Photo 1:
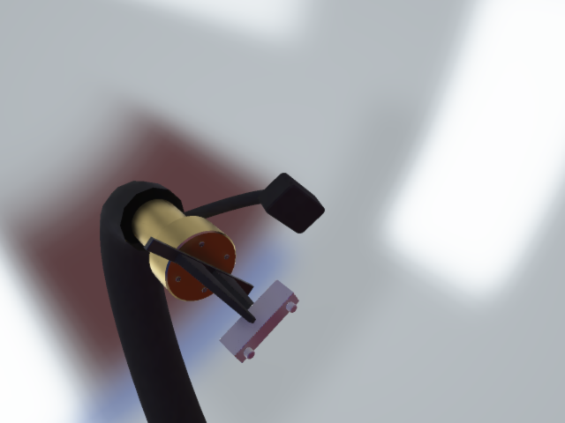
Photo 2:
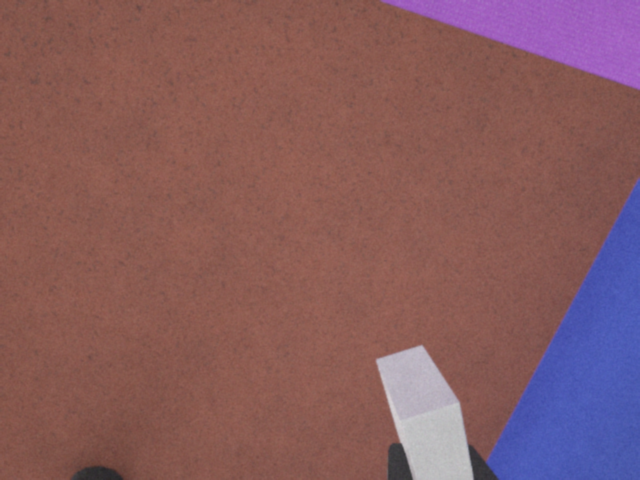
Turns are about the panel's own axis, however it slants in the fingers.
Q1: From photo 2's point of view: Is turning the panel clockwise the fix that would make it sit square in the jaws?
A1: Yes
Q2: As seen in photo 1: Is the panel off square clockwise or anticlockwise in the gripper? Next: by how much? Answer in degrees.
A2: 17° clockwise
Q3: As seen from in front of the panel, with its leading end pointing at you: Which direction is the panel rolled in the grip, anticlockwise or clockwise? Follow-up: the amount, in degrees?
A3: 17° clockwise
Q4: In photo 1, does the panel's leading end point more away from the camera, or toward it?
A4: Toward
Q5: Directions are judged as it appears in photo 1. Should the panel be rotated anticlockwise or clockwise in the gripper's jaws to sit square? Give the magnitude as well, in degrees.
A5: 17° anticlockwise
